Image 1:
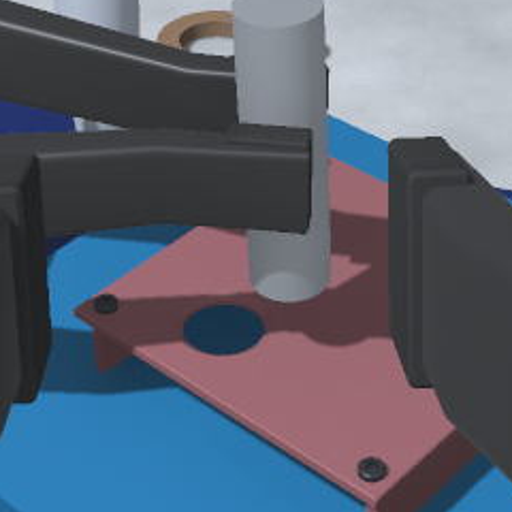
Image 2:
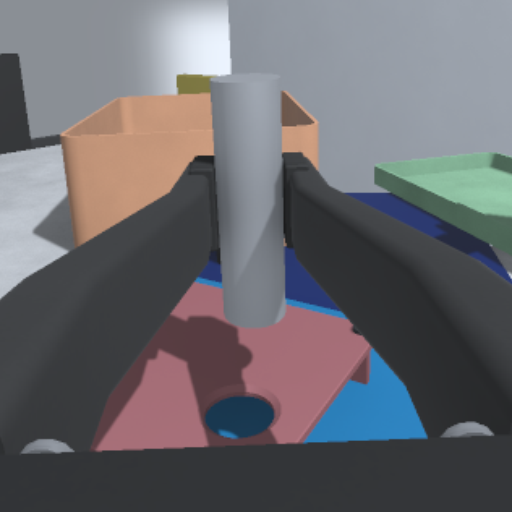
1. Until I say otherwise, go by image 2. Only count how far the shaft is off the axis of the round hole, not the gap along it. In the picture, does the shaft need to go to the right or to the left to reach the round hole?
It needs to go to the left.
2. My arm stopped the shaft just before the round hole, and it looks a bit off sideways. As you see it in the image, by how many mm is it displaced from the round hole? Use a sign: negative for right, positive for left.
-5.6 mm
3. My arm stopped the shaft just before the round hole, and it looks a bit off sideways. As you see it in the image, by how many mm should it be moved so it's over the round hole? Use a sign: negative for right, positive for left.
+5.6 mm
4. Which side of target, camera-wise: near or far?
Far.
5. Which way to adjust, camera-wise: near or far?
Near.
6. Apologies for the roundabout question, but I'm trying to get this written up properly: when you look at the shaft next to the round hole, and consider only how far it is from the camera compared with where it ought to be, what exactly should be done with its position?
Move it closer to the camera
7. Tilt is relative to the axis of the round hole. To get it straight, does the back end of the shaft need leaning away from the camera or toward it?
Away from the camera
